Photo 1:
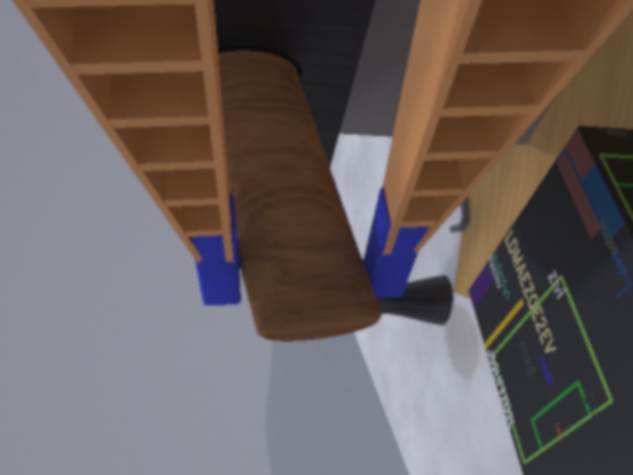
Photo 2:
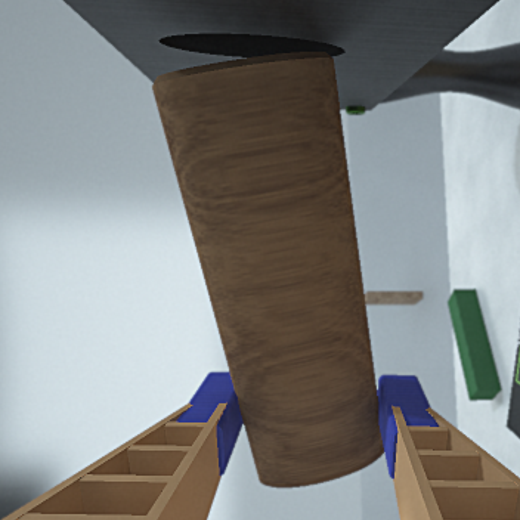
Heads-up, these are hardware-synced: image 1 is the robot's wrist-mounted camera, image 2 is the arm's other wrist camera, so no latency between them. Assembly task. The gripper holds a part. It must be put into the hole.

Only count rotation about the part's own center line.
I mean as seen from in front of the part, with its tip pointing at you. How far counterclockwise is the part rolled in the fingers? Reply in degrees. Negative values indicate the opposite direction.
+12
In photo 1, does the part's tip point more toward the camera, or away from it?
away
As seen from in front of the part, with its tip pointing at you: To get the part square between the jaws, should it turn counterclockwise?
no
